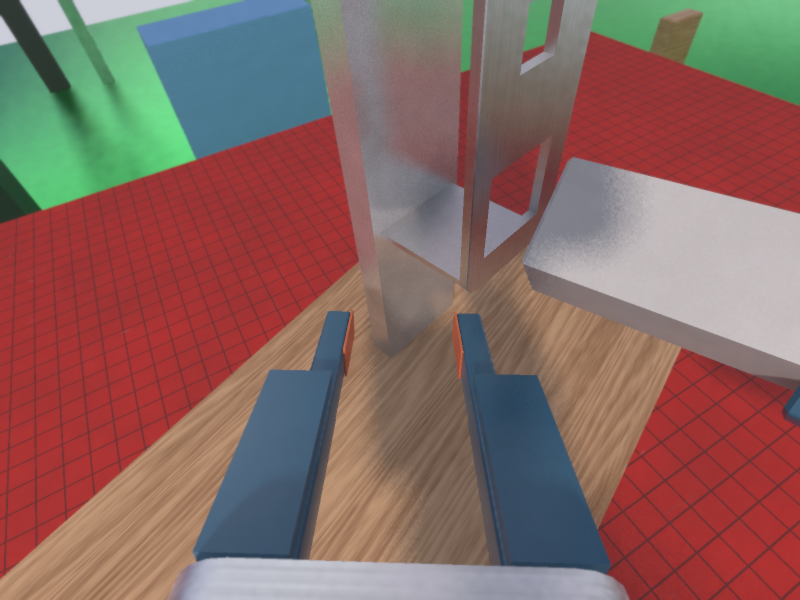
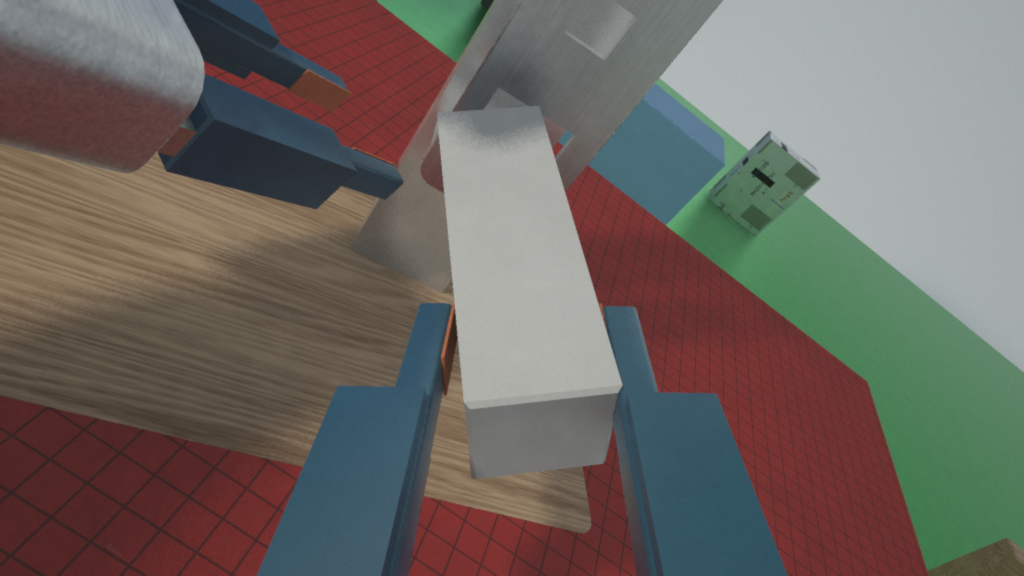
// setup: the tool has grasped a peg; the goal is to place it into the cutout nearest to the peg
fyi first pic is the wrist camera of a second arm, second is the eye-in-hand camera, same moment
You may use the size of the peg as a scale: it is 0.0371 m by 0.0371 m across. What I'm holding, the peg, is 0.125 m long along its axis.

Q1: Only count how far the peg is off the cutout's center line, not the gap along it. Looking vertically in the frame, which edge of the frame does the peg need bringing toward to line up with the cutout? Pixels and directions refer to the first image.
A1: The top edge
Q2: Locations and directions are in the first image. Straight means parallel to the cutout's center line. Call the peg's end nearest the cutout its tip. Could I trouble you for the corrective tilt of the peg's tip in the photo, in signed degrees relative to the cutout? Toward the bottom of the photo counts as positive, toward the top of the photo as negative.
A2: -7°
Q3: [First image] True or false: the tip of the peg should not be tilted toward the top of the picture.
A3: False
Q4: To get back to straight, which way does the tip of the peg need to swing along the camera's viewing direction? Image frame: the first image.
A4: Away from the camera
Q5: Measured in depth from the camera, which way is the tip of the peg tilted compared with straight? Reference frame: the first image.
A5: Toward the camera
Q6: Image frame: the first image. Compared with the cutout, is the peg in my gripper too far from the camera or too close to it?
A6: It's too close to the camera.
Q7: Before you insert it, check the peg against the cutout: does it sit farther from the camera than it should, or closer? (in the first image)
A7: Closer
